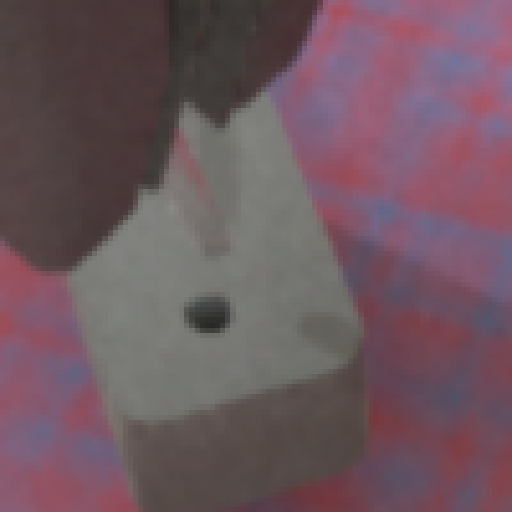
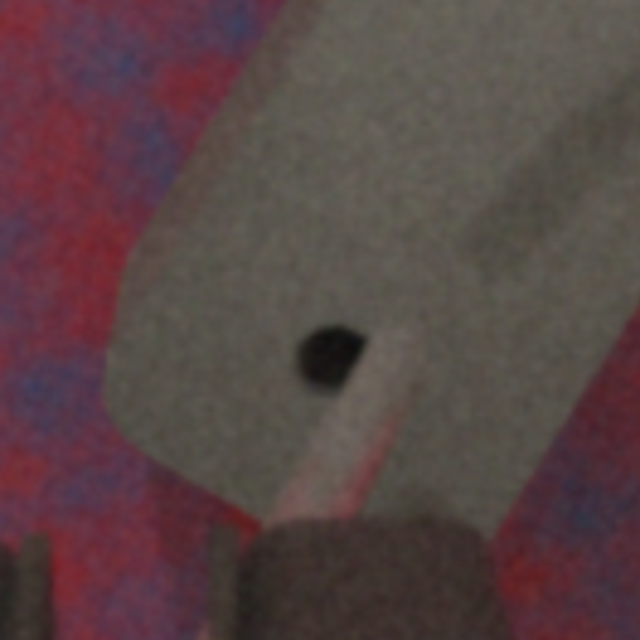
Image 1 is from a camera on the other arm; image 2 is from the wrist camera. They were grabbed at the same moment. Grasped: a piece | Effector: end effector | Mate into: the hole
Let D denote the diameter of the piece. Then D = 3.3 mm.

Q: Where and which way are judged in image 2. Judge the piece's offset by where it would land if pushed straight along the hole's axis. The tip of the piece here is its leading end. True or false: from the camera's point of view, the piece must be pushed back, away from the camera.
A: True

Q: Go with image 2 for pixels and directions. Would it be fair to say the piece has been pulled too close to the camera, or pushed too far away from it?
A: pulled

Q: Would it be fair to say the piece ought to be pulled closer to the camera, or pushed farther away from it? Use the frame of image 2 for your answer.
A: pushed

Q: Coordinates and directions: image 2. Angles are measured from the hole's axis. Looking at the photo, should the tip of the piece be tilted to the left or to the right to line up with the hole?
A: To the left.

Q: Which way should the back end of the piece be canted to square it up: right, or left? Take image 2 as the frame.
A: It should be canted right.

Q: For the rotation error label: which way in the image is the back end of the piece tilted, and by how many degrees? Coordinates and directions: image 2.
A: Left, 15°

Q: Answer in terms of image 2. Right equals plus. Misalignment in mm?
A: 3.2 mm

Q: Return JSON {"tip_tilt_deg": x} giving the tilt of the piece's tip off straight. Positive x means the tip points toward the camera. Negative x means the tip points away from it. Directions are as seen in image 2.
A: {"tip_tilt_deg": 4}

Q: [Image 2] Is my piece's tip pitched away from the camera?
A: No.

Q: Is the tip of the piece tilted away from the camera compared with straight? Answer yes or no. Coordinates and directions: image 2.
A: no
